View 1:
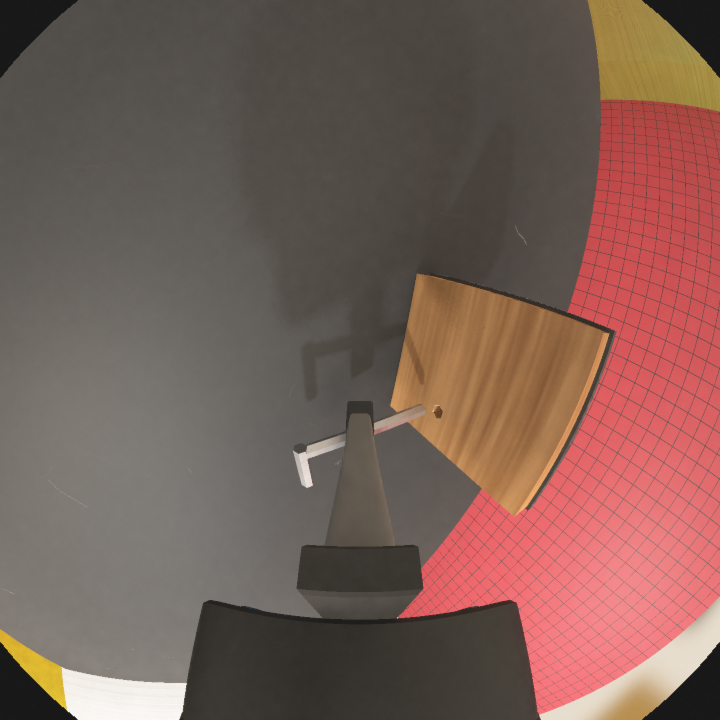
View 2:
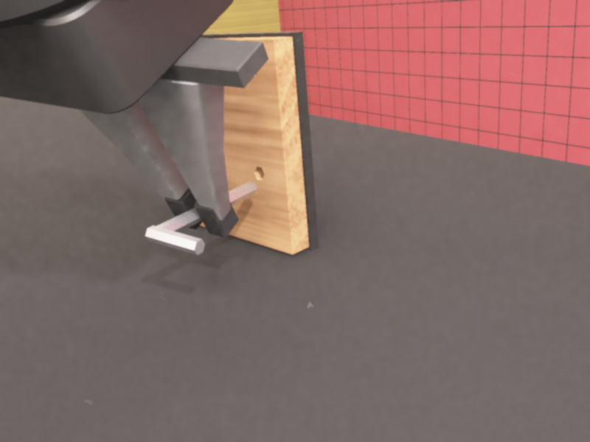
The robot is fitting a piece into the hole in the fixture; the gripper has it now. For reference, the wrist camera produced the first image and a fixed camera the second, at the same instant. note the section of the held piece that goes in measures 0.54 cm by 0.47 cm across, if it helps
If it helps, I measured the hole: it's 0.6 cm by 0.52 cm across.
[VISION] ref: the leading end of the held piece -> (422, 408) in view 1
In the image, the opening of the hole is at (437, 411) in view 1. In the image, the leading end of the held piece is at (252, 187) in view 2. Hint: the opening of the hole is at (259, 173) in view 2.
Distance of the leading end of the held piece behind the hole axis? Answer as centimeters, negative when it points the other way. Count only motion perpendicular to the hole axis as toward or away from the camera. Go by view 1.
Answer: 0.40
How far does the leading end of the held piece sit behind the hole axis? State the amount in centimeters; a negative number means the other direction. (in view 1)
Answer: 0.40
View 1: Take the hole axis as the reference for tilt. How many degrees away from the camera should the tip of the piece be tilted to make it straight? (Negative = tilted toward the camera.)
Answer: 8.1°
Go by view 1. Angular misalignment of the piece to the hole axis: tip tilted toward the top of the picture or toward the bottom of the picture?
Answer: up
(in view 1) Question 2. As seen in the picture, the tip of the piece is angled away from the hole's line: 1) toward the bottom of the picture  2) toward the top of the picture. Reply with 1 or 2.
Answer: 2
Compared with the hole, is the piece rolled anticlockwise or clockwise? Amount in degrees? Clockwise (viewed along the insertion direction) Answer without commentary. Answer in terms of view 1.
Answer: clockwise, 4.9°
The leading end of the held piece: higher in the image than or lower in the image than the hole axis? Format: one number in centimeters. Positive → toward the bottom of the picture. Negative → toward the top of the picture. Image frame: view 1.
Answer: -0.27
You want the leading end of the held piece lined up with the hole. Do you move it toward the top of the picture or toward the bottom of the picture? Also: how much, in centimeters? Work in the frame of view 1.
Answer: down, 0.27 cm
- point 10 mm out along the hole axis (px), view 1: (420, 415)
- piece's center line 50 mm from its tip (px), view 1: (313, 449)
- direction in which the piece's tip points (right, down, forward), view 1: [0.89, -0.23, 0.39]
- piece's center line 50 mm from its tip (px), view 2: (166, 229)
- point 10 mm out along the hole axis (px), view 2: (240, 179)
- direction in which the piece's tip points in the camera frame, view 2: [0.54, -0.34, 0.77]
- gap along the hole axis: 0.47 cm
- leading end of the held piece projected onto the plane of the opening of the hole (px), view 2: (261, 184)
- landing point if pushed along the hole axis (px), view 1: (430, 407)
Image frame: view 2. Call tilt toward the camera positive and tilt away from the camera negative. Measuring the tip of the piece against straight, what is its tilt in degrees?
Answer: -10.9°
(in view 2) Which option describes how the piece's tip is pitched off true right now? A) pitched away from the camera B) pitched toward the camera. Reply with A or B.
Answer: A
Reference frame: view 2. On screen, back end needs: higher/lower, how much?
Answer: Higher, 4.7°
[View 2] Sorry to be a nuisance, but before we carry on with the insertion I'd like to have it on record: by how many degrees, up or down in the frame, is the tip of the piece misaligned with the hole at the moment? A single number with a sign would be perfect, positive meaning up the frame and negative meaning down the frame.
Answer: +4.7°
